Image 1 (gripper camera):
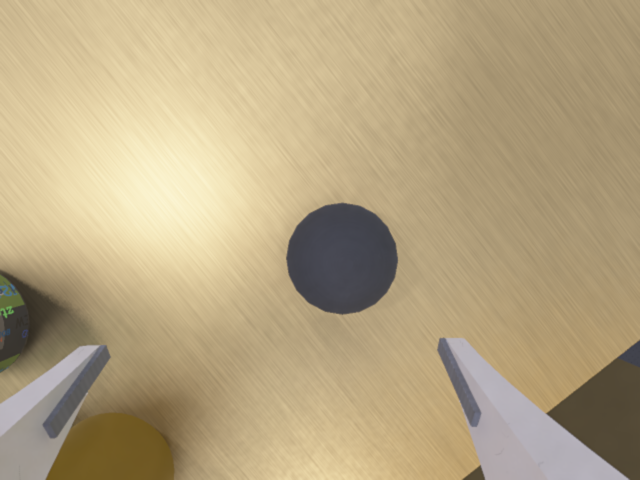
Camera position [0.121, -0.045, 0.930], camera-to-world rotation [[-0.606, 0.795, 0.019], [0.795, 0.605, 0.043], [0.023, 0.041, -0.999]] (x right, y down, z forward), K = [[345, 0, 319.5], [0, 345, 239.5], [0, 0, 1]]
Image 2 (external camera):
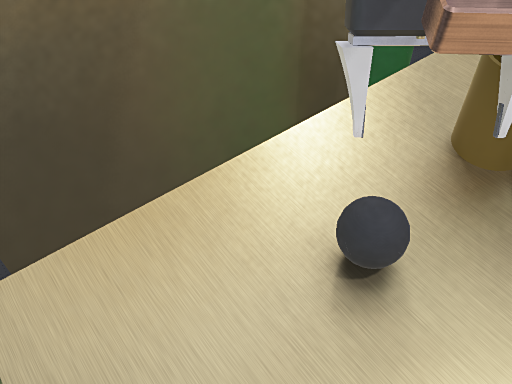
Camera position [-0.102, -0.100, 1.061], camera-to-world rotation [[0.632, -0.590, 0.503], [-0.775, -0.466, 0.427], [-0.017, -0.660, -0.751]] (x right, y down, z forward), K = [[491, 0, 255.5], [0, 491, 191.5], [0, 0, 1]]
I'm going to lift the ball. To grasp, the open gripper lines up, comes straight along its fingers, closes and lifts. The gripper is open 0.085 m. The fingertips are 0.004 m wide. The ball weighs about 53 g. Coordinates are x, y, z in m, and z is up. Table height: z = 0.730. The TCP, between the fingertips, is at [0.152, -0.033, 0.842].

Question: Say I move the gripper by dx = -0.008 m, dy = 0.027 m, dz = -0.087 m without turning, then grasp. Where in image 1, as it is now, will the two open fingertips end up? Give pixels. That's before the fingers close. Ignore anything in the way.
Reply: [261, 307] and [426, 303]

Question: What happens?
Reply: A finger catches its edge, and pushes it aside.

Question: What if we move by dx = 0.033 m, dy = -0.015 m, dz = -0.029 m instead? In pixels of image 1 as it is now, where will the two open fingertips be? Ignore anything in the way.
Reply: [65, 372] and [315, 366]

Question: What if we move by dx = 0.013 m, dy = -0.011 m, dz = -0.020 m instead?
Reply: [92, 338] and [362, 332]

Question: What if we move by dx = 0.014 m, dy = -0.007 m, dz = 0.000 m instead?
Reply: [53, 377] and [383, 369]
